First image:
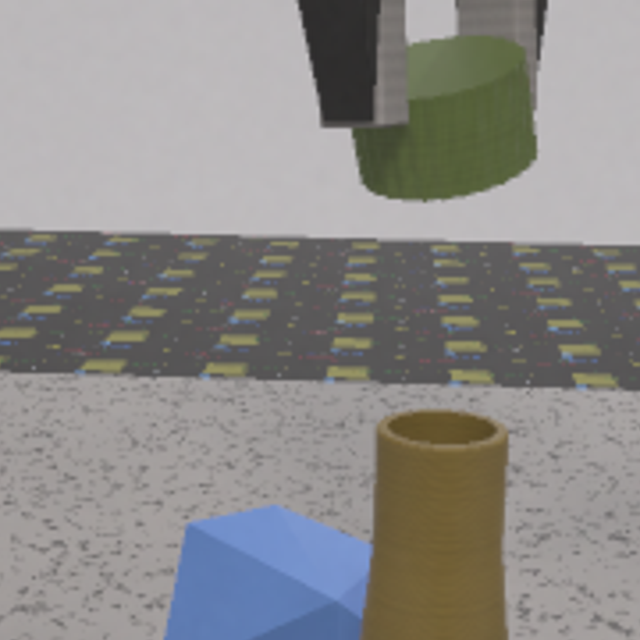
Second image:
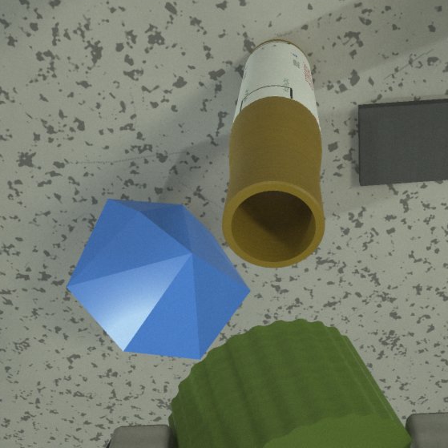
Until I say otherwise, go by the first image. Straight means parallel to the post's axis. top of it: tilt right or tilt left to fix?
right
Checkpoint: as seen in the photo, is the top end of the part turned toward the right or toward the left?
left
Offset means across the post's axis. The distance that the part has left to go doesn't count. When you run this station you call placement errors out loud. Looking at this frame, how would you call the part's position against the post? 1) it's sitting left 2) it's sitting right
1
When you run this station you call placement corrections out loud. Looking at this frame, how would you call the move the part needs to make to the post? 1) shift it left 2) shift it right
2
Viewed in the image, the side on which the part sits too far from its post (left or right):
Left
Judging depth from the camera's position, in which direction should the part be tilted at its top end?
Away from the camera's position
